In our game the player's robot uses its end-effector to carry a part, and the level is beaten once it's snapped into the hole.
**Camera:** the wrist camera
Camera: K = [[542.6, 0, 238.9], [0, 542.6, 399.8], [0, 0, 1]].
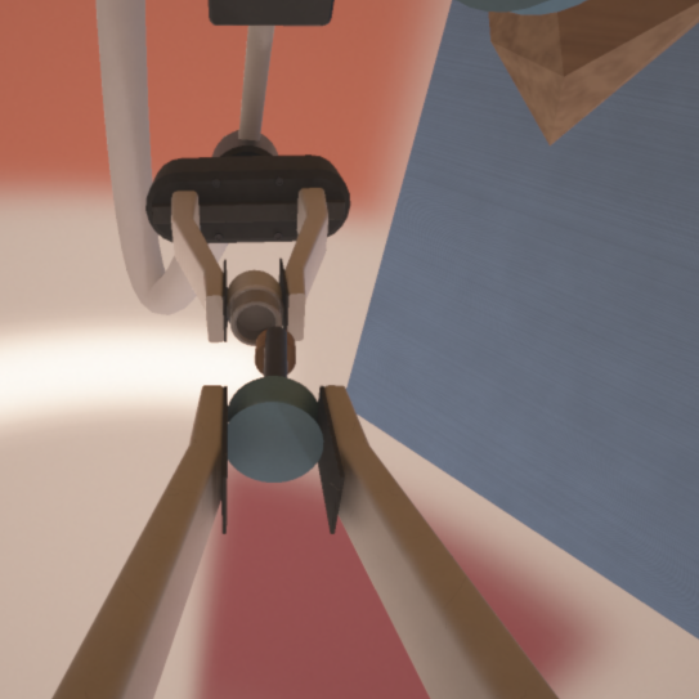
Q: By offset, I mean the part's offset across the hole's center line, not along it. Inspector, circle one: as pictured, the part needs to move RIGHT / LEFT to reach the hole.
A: Left
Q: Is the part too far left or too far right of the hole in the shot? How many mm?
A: Right, 6 mm
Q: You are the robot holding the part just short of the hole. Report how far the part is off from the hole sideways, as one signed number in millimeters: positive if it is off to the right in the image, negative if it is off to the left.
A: +6 mm
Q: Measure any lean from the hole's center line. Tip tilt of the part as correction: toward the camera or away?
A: As correction, the tip should be tilted 4° toward the camera.
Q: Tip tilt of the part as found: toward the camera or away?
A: As found, the tip is tilted 4° away from the camera.
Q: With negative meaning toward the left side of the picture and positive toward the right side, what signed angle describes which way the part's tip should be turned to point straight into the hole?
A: -4°
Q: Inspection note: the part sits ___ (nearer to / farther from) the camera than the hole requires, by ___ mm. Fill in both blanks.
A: Farther from, 4 mm
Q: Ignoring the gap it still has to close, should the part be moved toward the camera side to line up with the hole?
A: Yes
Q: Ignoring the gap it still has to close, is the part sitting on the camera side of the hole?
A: No
